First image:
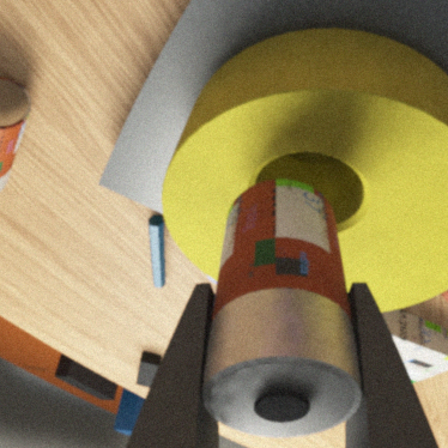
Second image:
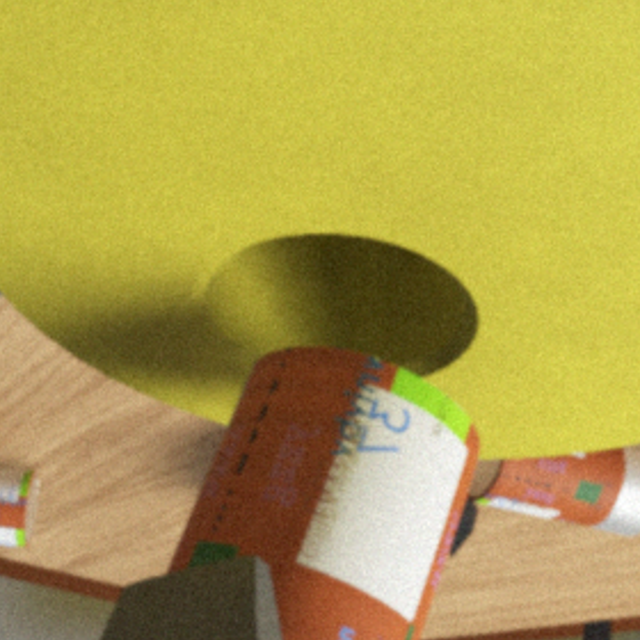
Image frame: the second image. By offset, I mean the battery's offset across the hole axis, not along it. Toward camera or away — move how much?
6 mm toward the camera.

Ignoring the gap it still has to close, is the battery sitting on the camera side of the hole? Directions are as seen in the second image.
No

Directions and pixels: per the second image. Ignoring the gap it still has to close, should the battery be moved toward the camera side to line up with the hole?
Yes

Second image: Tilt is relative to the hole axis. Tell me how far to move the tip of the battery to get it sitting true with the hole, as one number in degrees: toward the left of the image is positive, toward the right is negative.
16°

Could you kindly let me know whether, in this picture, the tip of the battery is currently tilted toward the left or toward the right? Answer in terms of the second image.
The tip is tilted toward the right.

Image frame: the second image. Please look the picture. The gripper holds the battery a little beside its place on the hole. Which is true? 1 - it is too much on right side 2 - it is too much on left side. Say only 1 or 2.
1

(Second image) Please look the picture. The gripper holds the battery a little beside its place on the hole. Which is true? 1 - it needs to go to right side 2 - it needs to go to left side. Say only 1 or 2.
2
